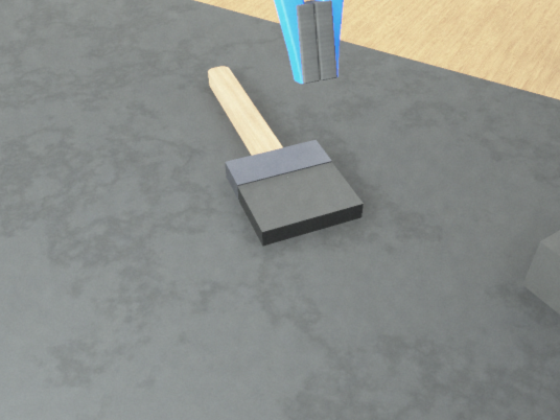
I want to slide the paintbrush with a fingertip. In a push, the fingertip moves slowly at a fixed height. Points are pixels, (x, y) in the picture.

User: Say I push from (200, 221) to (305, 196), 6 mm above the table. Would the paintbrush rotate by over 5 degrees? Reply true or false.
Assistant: true
